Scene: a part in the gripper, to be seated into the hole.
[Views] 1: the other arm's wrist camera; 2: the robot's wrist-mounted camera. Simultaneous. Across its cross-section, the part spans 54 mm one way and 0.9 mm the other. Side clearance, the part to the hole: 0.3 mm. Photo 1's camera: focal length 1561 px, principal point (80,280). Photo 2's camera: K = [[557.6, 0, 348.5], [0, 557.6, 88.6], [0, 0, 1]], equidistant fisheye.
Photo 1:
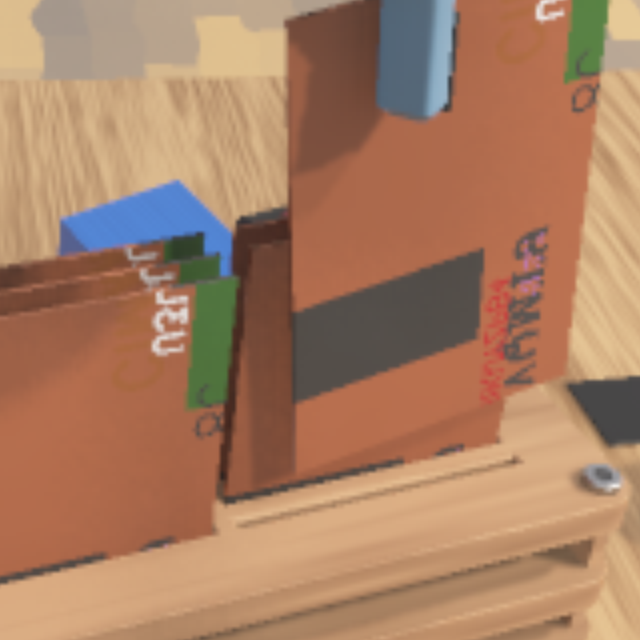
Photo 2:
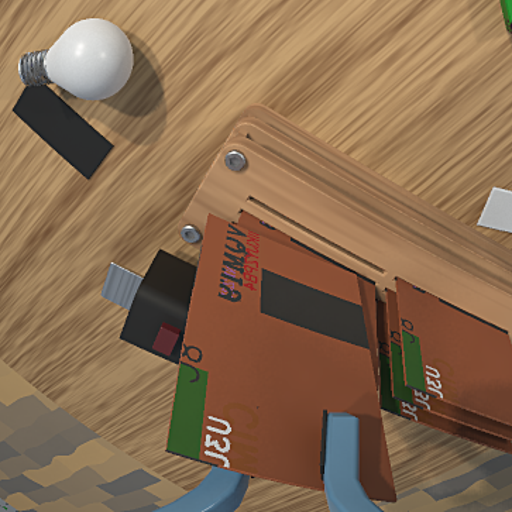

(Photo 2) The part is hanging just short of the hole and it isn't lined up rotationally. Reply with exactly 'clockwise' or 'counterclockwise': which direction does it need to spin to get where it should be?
clockwise
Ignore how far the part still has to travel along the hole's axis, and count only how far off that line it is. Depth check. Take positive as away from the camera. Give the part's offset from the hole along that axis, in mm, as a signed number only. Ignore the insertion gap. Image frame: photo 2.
-1.2
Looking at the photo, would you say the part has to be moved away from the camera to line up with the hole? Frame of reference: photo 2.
Yes
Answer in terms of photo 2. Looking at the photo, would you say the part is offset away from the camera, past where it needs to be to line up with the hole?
No
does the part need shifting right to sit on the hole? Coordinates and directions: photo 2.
yes
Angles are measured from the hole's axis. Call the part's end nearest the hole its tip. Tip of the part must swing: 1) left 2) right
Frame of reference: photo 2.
2
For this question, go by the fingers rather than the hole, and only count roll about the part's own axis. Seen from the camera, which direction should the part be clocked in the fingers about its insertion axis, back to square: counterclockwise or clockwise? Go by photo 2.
counterclockwise
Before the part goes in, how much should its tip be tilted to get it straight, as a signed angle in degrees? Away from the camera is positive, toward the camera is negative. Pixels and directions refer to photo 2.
+3°
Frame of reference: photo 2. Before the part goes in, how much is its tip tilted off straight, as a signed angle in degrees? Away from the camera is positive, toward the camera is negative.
-3°
